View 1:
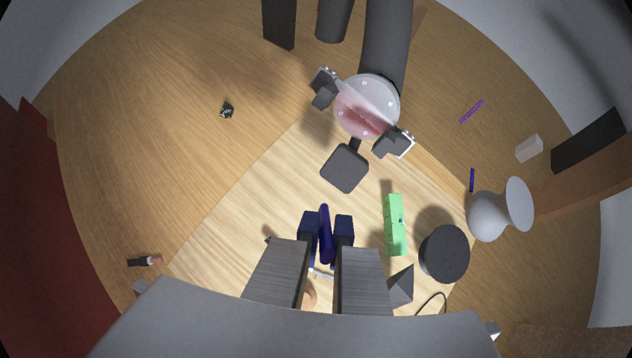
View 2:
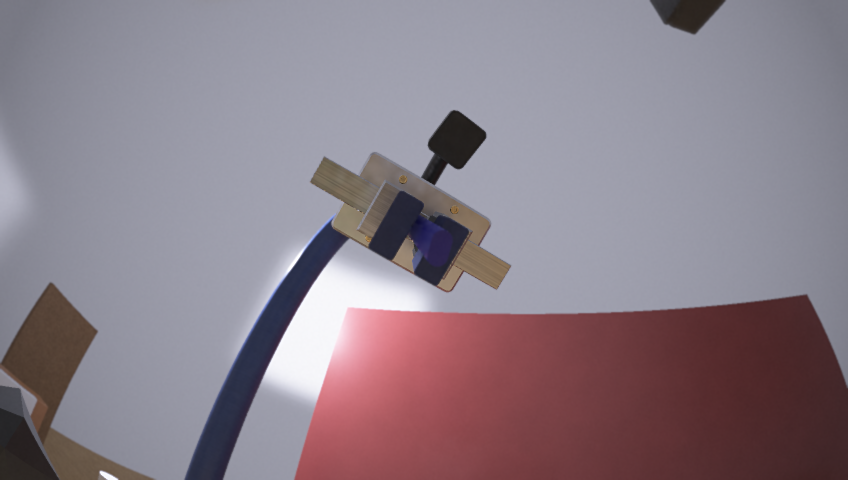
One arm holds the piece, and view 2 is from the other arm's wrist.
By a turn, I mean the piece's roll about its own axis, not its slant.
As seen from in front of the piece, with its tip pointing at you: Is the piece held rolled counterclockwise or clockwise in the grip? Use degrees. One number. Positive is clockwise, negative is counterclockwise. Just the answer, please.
-15
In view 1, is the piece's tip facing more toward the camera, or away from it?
Away
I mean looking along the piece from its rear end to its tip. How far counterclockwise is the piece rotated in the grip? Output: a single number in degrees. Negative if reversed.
-15
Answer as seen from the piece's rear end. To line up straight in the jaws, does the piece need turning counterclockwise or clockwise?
Counterclockwise
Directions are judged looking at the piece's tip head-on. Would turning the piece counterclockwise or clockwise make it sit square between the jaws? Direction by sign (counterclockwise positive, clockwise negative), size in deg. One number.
-15
